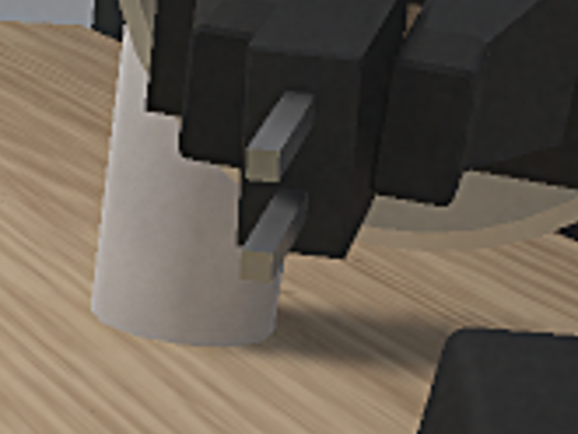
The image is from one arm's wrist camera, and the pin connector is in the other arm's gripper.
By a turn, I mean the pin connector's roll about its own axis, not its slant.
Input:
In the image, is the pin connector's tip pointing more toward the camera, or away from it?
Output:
toward
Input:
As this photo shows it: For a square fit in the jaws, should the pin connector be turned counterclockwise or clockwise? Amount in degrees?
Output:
clockwise, 4.1 deg
